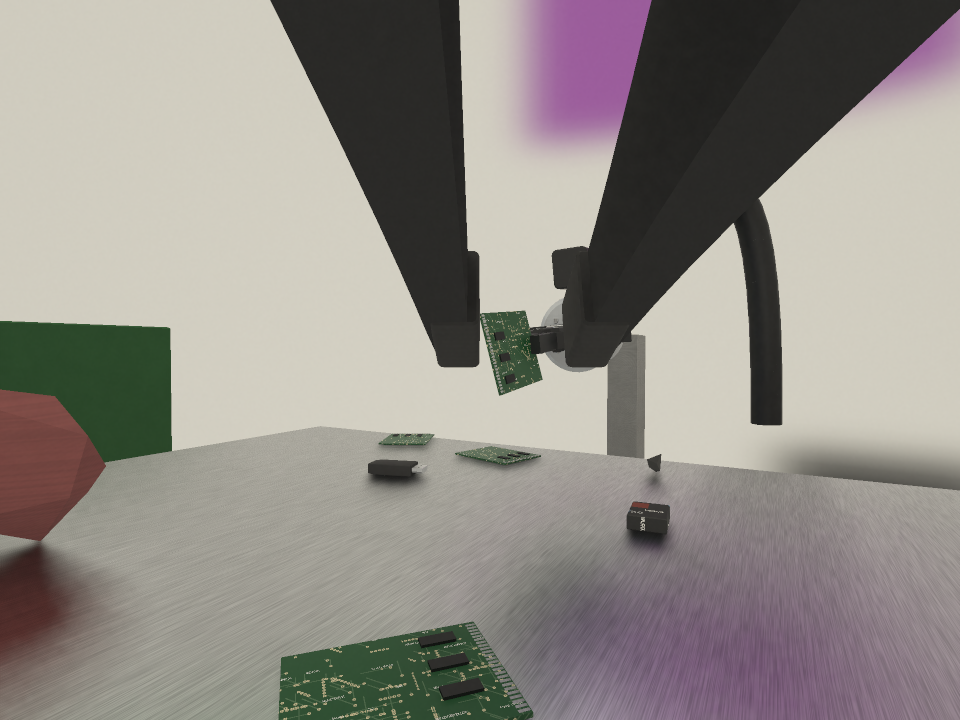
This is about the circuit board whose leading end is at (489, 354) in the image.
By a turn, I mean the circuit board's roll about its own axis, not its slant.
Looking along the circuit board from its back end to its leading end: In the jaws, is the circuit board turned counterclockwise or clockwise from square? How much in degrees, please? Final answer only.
Clockwise, 10 degrees

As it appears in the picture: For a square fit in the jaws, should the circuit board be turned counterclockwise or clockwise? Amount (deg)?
Clockwise, 10 degrees

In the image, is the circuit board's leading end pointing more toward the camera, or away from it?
Toward

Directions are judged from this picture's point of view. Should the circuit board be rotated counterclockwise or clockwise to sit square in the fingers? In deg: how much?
Clockwise, 10 degrees
